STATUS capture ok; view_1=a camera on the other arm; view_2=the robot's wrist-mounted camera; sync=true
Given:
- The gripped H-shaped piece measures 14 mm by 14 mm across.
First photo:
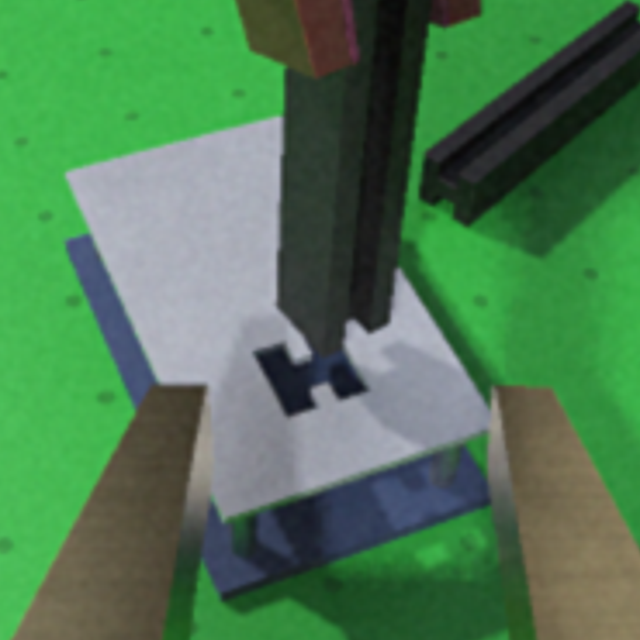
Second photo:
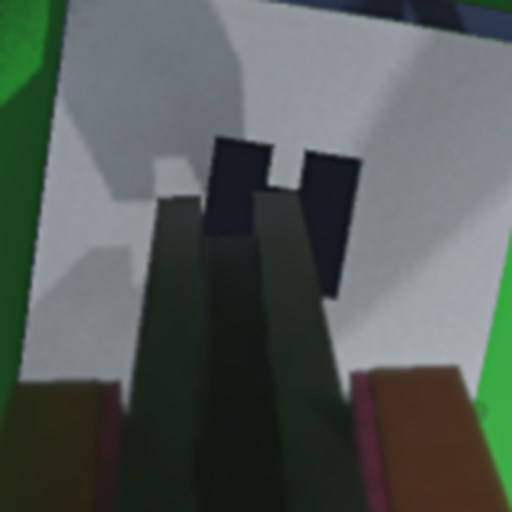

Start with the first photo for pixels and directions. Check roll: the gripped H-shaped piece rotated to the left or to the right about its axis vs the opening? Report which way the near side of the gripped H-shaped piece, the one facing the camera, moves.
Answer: Right
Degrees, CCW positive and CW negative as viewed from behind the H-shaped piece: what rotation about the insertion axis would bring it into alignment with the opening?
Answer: -11.4°
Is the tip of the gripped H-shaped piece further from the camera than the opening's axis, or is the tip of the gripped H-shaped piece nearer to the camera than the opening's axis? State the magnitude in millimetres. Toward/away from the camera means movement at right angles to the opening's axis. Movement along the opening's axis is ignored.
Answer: Further, 4.7 mm
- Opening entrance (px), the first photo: (311, 370)
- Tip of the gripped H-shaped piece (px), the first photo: (332, 317)
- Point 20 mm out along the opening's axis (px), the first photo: (316, 293)
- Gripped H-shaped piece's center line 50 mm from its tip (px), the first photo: (351, 89)
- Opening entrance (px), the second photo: (277, 219)
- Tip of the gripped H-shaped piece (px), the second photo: (230, 260)
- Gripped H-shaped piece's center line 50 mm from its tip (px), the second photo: (237, 437)
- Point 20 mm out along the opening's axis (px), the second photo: (286, 267)
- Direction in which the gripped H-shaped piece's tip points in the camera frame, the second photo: [0.04, -0.32, 0.95]
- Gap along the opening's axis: 9.3 mm
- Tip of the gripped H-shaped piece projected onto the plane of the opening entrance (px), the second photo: (229, 238)
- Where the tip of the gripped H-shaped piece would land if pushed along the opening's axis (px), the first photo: (329, 351)
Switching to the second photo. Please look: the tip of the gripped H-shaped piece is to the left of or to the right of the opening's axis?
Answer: Left
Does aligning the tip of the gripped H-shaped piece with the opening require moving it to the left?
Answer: No
